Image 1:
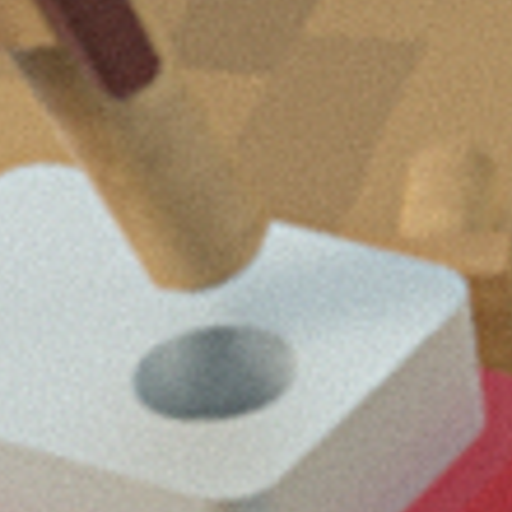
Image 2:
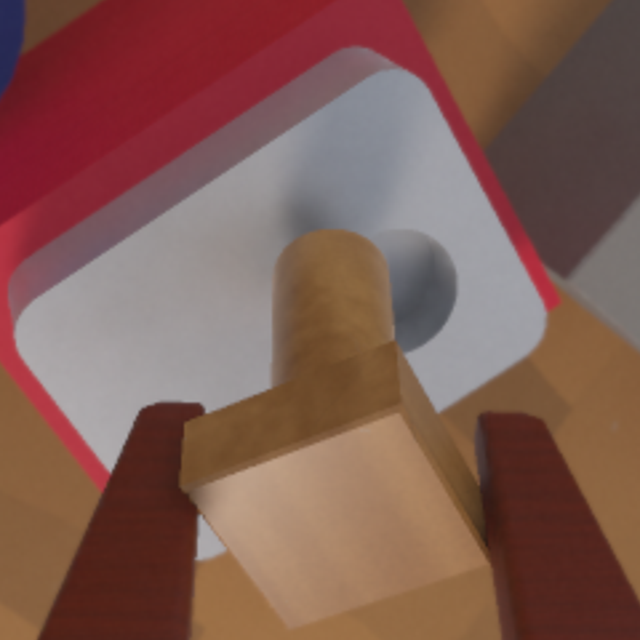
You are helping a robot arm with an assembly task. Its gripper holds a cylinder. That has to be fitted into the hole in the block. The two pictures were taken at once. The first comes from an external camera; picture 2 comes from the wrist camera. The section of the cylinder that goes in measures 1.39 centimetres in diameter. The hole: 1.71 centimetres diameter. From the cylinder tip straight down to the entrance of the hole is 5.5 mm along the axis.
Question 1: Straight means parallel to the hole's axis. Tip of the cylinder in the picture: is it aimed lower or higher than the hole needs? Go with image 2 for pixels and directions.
higher
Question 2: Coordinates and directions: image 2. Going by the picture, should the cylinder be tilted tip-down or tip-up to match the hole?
tip-down
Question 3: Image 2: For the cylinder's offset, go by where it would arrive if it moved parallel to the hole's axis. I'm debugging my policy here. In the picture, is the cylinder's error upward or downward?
Upward
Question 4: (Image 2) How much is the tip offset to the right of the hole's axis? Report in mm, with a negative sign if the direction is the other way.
-10.0
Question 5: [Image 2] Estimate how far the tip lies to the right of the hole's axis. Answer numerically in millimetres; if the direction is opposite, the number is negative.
-10.0
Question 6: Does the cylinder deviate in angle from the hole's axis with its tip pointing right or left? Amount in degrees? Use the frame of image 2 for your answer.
13 degrees right
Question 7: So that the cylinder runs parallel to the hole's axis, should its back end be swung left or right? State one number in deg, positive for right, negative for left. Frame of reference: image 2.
+13
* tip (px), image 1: [219, 263]
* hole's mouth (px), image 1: [216, 372]
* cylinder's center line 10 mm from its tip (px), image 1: [170, 183]
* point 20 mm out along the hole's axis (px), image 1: [184, 202]
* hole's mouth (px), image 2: [393, 293]
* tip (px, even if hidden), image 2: [330, 269]
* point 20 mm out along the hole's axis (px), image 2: [446, 350]
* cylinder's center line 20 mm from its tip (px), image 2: [334, 372]
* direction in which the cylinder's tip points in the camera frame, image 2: [0.03, -0.65, 0.76]
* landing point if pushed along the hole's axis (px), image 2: [318, 255]
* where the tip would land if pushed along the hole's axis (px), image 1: [227, 309]
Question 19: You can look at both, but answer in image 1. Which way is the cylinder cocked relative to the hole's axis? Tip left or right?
right
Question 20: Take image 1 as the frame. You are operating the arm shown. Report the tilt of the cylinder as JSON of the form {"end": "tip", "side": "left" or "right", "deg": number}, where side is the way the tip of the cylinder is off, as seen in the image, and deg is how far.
{"end": "tip", "side": "right", "deg": 20}
